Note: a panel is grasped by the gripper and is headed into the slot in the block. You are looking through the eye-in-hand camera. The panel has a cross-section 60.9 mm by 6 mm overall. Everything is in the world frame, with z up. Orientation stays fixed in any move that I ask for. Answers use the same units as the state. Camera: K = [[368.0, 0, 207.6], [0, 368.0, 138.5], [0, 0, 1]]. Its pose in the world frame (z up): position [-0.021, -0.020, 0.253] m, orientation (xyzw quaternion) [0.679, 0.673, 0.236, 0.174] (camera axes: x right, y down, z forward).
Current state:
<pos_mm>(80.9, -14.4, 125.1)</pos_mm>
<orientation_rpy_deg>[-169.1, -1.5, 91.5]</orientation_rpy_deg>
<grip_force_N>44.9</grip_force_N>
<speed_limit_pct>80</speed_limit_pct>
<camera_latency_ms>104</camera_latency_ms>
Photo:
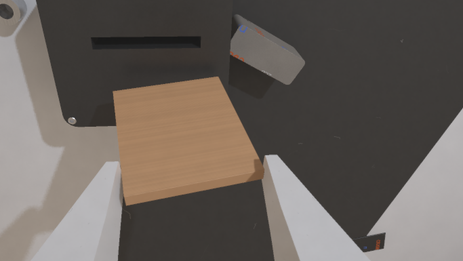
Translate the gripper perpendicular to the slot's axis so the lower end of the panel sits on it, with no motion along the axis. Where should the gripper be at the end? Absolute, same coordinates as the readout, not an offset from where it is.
(58.9, -25.1, 125.1)
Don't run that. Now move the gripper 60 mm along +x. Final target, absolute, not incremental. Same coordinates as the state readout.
(140.9, -14.4, 125.1)
